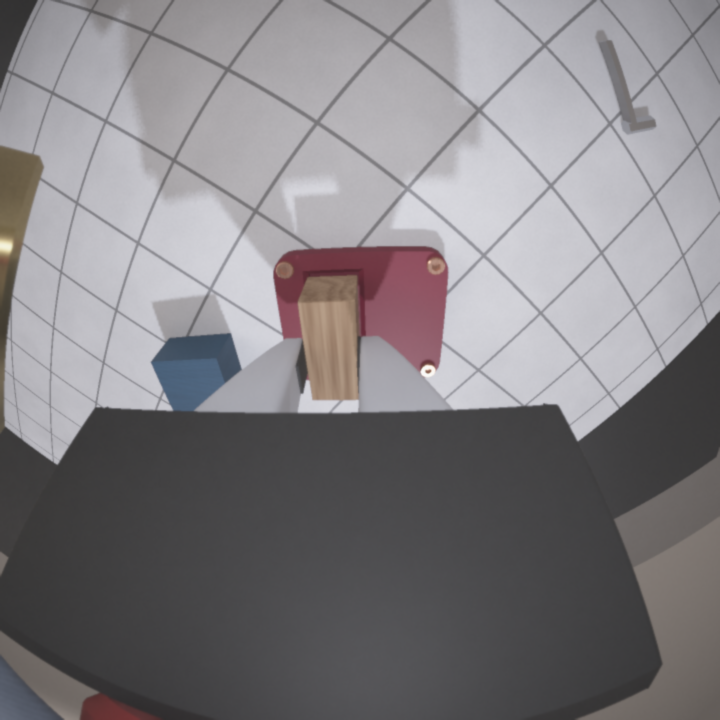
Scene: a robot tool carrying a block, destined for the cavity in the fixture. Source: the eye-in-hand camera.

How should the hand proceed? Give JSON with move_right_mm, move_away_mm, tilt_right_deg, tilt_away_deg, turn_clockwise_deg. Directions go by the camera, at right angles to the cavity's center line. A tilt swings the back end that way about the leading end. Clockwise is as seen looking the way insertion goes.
{"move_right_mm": 0.2, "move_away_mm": 0.1, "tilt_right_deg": 0, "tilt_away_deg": 0, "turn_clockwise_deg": 0}
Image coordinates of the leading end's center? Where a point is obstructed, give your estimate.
(336, 324)
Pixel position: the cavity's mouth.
(336, 323)
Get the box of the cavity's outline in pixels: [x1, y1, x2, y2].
[307, 273, 362, 367]
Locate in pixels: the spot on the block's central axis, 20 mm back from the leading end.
(331, 352)
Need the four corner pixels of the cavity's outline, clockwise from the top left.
(307, 275), (358, 273), (362, 366), (318, 367)
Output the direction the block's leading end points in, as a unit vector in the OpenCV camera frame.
[0.01, -0.58, 0.81]
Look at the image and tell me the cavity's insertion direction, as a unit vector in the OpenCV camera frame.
[0.00, -0.58, 0.82]
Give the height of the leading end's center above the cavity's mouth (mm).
1.1 mm
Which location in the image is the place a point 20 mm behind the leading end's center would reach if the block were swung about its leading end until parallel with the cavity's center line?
(332, 352)
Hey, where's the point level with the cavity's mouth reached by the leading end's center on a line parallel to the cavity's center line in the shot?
(336, 323)
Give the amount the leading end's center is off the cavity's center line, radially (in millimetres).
0.2 mm
